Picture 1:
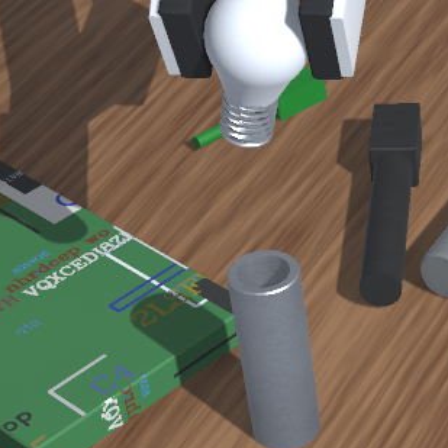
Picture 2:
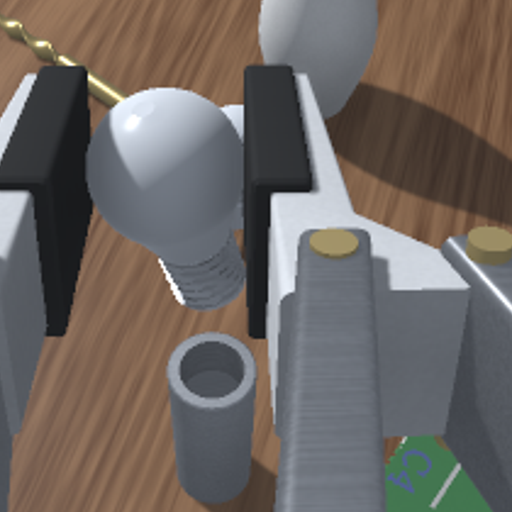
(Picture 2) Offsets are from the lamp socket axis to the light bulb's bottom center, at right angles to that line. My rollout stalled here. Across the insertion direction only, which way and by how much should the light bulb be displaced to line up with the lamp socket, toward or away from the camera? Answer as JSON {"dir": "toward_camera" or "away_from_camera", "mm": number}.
{"dir": "away_from_camera", "mm": 4}

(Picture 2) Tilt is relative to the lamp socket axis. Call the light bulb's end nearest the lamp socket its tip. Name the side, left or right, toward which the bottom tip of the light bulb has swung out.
right

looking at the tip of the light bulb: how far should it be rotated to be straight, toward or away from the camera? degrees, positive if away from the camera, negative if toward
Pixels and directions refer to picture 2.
+6.0°
